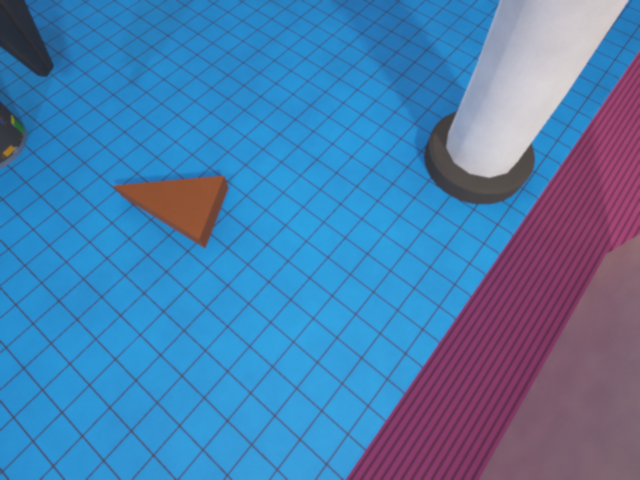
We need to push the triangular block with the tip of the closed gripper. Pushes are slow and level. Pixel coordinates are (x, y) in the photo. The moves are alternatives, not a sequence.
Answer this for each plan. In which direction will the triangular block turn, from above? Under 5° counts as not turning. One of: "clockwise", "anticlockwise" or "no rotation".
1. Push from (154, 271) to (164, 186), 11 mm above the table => clockwise
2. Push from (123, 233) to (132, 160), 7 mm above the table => clockwise
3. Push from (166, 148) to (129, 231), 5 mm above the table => anticlockwise
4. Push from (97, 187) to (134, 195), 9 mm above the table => no rotation
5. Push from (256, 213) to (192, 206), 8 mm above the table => no rotation
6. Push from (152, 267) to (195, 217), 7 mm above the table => anticlockwise
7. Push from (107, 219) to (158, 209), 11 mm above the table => clockwise
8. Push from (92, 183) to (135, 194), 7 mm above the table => no rotation
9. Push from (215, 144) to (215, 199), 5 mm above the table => clockwise
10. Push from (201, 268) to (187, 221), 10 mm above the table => anticlockwise
